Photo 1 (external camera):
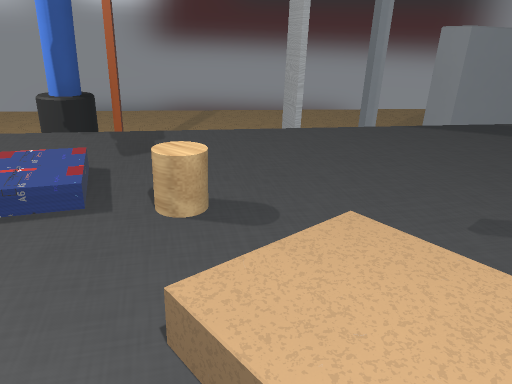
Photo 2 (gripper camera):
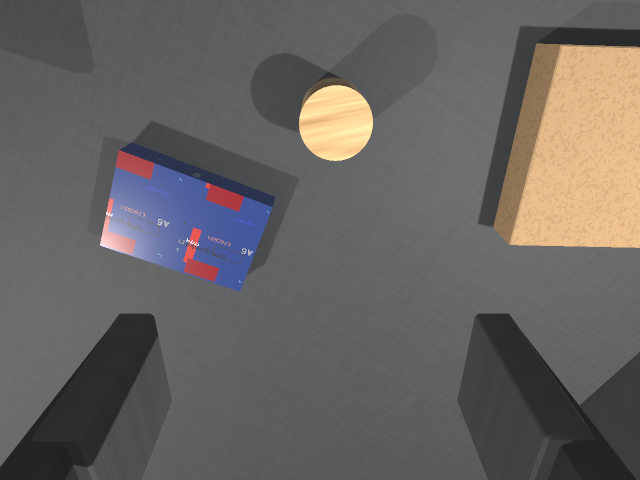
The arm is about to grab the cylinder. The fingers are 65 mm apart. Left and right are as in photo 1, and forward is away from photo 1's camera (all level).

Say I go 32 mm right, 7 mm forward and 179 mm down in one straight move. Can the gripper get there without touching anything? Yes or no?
Yes
